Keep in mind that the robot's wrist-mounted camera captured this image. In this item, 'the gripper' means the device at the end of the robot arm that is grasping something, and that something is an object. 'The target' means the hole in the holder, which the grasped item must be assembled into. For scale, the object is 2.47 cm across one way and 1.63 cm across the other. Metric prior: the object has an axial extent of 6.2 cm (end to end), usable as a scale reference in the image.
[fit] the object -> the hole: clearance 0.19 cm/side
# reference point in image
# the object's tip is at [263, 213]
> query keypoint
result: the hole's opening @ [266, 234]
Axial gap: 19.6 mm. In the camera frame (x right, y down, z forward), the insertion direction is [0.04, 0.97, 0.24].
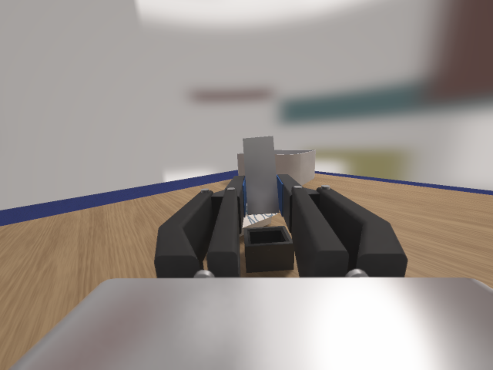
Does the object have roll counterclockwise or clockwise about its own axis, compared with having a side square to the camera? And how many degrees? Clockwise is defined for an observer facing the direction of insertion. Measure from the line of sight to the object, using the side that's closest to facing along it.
counterclockwise, 1 deg

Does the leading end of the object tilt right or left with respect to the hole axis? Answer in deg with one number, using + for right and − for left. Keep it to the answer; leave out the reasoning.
3

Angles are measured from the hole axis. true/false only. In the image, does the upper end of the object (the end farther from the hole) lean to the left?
true

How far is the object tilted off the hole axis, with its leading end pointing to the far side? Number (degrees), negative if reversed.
-19

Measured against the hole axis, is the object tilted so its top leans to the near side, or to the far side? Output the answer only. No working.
far side

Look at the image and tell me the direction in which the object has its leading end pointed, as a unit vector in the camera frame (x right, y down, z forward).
[0.07, 0.99, -0.08]

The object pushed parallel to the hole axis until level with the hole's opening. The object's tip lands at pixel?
[263, 234]
